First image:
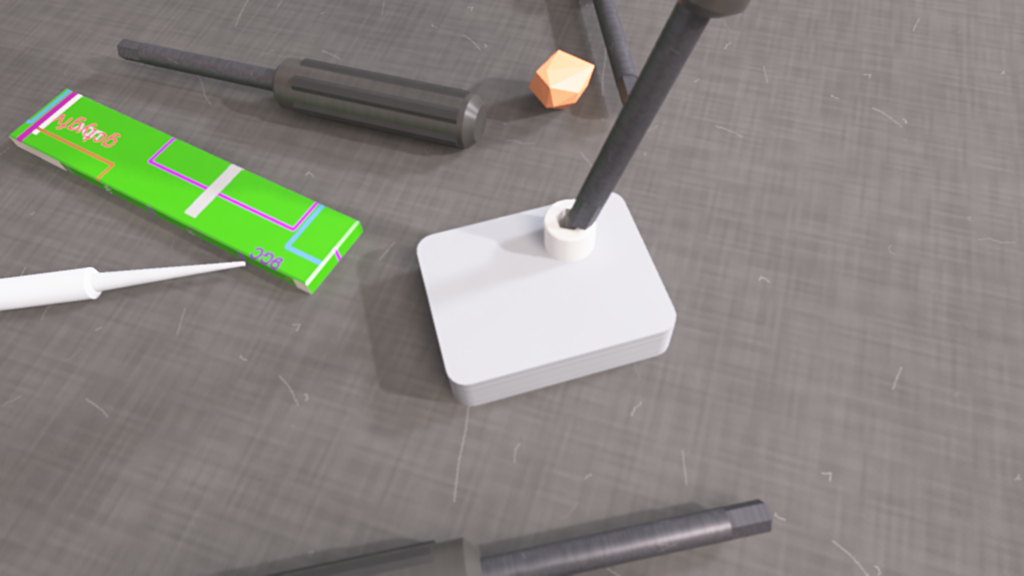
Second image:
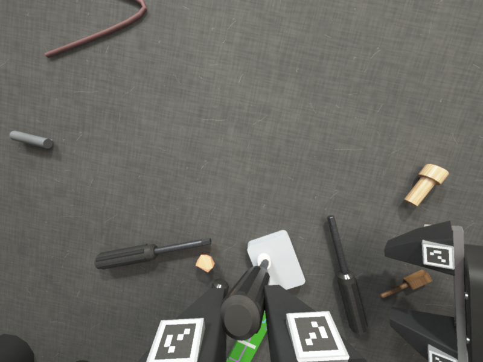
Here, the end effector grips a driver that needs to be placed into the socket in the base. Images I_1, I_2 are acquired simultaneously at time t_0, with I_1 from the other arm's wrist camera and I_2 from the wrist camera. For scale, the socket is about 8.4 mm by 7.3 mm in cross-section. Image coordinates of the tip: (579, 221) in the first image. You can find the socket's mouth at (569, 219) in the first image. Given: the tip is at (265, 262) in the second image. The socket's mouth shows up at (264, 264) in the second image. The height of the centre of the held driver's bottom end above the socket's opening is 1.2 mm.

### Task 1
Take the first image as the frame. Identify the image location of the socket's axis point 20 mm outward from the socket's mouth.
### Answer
(571, 170)
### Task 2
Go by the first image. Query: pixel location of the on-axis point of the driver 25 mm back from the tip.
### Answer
(615, 154)
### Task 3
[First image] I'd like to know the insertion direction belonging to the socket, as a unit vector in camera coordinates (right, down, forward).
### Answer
[0.05, 0.53, 0.85]
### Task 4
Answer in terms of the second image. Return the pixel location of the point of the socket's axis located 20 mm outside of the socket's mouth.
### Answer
(265, 274)
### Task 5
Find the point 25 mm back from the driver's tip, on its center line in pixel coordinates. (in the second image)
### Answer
(263, 266)
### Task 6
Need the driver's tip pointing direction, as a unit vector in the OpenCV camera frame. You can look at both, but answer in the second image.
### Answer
[0.19, 0.20, 0.96]
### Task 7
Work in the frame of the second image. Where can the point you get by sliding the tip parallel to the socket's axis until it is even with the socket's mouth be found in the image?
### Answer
(265, 261)
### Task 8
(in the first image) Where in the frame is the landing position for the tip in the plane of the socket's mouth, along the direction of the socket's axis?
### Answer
(579, 223)
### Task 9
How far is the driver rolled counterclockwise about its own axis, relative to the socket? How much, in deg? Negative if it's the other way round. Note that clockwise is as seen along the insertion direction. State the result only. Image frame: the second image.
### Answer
1
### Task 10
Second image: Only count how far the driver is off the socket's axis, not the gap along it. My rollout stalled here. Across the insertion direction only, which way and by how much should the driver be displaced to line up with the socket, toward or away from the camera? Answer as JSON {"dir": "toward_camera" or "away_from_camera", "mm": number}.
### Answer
{"dir": "away_from_camera", "mm": 2.6}
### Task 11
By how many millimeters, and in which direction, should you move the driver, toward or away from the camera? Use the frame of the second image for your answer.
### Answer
2.6 mm away from the camera
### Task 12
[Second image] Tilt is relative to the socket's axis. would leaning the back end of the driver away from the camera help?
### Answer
yes
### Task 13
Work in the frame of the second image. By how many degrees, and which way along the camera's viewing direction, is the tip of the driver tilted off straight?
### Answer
20° away from the camera
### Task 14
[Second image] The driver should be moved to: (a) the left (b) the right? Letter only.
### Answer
a
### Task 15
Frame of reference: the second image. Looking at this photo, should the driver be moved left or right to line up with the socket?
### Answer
It should be moved left.
